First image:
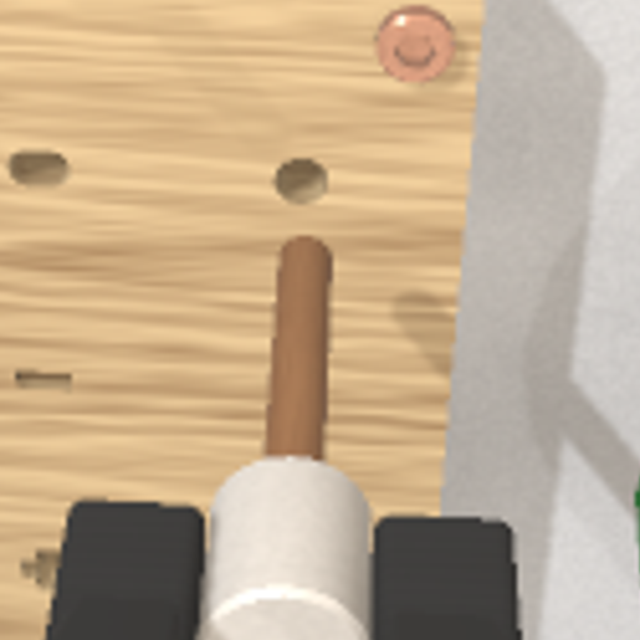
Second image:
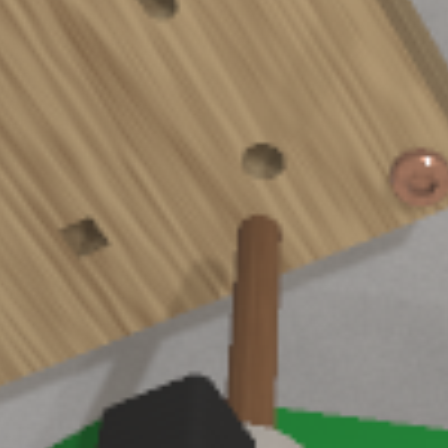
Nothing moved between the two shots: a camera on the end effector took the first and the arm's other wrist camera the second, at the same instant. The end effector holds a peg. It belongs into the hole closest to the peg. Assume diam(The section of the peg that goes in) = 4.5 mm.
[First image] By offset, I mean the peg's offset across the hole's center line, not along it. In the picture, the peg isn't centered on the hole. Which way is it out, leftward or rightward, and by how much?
Rightward, 0.7 mm
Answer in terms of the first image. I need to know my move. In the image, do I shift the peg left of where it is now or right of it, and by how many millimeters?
Left of it, 0.7 mm
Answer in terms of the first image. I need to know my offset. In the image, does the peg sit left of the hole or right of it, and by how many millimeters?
Right of it, 0.7 mm
